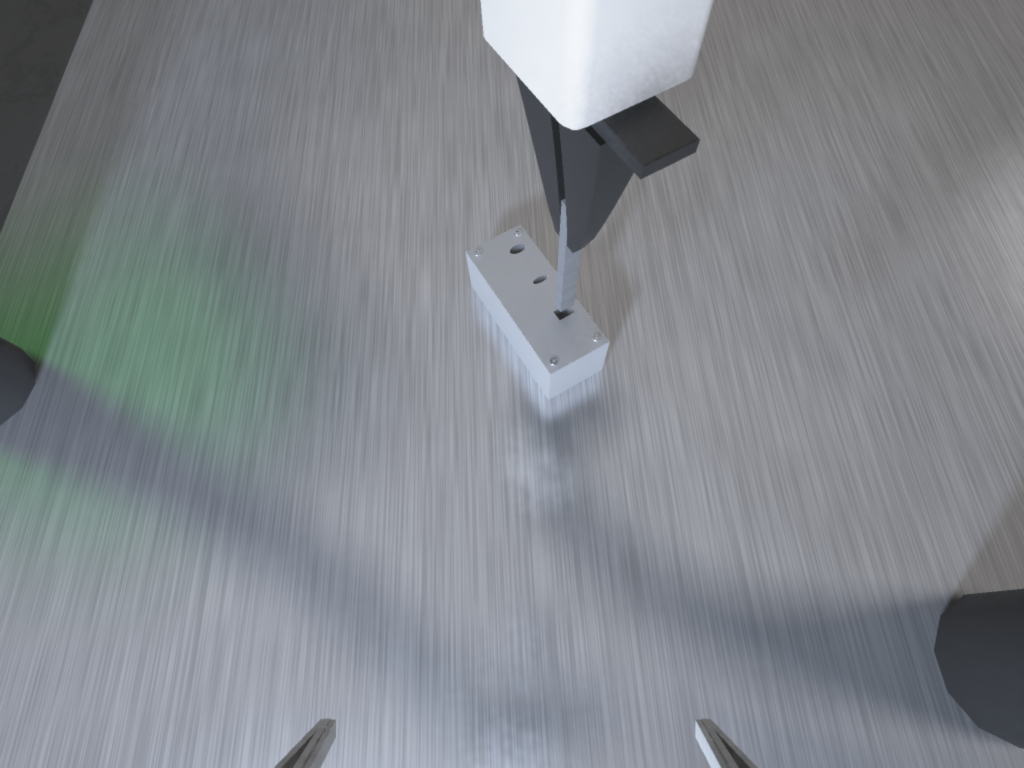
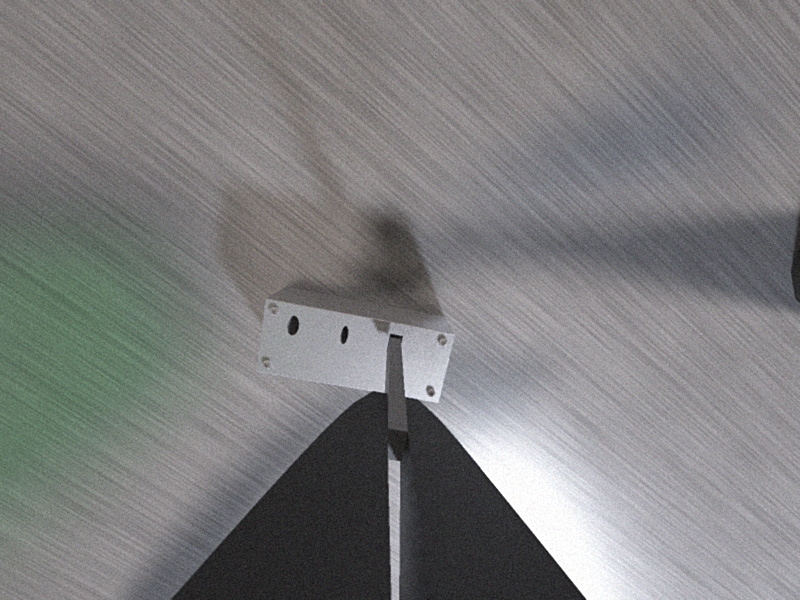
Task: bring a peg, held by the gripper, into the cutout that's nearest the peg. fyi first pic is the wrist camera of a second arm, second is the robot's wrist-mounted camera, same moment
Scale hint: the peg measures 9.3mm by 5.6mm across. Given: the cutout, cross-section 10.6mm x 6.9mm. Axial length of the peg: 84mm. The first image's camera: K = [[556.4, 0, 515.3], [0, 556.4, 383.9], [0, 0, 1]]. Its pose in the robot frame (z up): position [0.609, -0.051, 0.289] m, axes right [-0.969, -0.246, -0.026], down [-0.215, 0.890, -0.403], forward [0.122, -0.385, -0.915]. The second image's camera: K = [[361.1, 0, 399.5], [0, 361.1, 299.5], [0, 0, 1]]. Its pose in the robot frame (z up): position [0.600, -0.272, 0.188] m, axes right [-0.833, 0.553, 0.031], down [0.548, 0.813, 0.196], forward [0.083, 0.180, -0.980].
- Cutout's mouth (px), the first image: [564, 311]
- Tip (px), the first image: [564, 304]
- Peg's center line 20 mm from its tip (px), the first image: [566, 284]
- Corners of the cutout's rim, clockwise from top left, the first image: [553, 311], [568, 303], [575, 312], [559, 320]
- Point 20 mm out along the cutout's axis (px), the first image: [566, 293]
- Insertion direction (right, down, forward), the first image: [0.03, 0.40, 0.92]
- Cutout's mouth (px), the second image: [394, 344]
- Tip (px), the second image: [393, 347]
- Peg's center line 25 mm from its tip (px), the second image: [393, 365]
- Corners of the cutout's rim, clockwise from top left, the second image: [390, 333], [403, 335], [399, 354], [386, 352]
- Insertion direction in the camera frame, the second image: [-0.03, -0.20, 0.98]
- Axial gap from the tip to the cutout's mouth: 6.4 mm
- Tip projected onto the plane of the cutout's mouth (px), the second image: [393, 343]
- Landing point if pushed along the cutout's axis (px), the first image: [564, 310]
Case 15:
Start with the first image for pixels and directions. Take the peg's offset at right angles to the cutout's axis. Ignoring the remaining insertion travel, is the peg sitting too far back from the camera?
Yes.
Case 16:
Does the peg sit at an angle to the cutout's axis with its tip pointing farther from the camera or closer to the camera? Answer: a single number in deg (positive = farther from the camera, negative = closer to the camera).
-1
